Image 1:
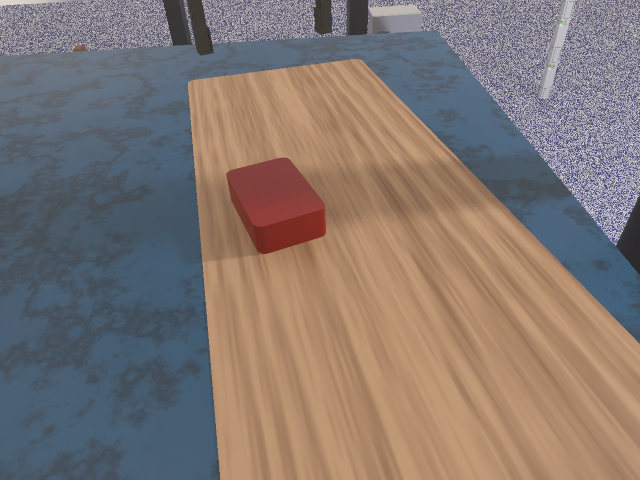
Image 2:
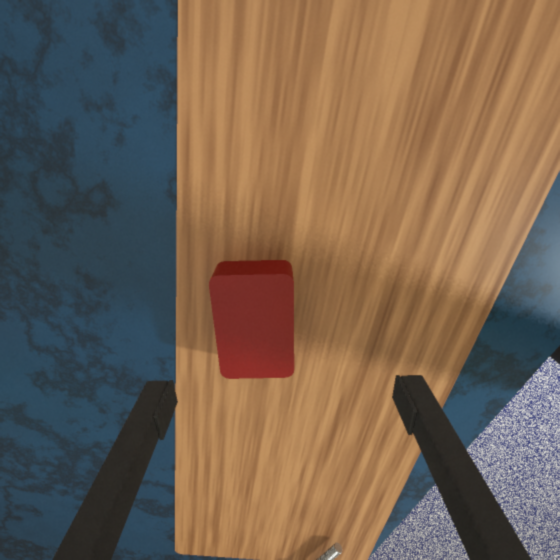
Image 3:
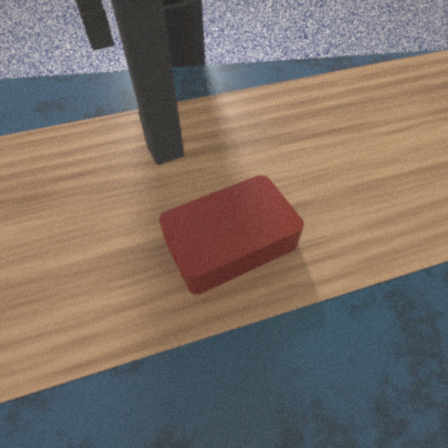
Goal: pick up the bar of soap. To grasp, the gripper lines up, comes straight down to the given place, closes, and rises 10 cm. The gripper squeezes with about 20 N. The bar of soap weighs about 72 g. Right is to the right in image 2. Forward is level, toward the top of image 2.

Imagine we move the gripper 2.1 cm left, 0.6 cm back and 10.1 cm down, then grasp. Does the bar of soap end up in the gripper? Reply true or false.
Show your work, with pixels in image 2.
Open fingertips: [191, 280] and [306, 277]
Their height above the table: 1.0 cm
Way in: clear.
The fingers overlap it by 1.3 cm from their tips.
Width at the pads: 5.0 cm
Once gripped, the pads press on it head-on.
Weight: about 72 g
Center of mass: [255, 321], 3.1 cm horizontally from the middle of where it's gripped
The pads can hold that.
Answer: true
